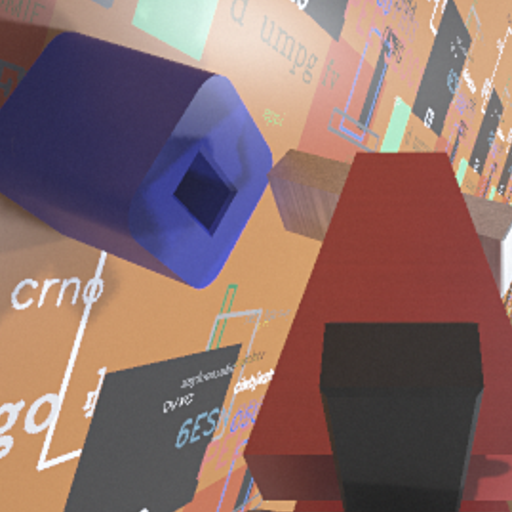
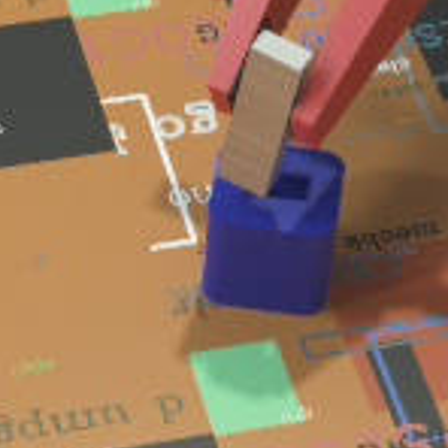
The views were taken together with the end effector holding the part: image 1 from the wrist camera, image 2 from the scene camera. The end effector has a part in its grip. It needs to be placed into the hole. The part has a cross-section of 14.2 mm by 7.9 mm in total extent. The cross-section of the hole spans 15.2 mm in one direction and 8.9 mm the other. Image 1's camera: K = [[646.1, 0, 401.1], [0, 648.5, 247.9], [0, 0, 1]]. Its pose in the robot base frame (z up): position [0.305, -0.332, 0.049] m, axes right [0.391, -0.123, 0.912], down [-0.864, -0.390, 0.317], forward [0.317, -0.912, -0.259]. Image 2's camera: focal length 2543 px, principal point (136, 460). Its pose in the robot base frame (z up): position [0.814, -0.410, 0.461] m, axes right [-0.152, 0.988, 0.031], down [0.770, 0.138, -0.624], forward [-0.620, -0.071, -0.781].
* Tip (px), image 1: (285, 189)
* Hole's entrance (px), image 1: (207, 193)
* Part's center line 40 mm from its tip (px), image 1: (479, 245)
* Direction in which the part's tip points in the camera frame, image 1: [-0.88, -0.27, 0.39]
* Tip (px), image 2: (245, 178)
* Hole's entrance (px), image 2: (279, 183)
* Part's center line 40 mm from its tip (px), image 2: (278, 66)
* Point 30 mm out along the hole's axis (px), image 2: (288, 100)
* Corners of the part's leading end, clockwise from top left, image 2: (227, 157), (276, 181), (263, 199), (214, 175)
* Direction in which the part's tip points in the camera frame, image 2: [-0.17, 0.60, 0.78]
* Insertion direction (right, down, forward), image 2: [-0.03, 0.62, 0.78]
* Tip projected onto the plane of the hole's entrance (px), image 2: (243, 202)
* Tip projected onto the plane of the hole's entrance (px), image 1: (246, 176)

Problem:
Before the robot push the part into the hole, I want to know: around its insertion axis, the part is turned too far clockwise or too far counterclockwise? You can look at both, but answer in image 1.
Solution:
Too far clockwise

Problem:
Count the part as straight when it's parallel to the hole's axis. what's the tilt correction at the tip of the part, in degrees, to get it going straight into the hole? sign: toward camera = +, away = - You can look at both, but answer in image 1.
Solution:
+8°

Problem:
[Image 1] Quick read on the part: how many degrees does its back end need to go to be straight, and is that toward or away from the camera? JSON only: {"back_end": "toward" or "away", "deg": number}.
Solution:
{"back_end": "away", "deg": 8}

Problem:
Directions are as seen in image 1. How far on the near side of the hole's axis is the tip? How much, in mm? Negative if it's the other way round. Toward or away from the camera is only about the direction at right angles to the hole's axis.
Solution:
-10.9

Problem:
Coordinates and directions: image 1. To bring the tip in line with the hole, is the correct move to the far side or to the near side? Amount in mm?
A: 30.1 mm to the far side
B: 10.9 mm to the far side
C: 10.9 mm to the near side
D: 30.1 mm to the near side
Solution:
C

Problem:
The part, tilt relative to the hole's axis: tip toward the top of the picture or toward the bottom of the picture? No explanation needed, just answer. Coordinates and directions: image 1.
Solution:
Down

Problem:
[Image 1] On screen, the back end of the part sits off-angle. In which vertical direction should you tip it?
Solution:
Down

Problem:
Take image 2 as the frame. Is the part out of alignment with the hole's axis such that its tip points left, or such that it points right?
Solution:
Left
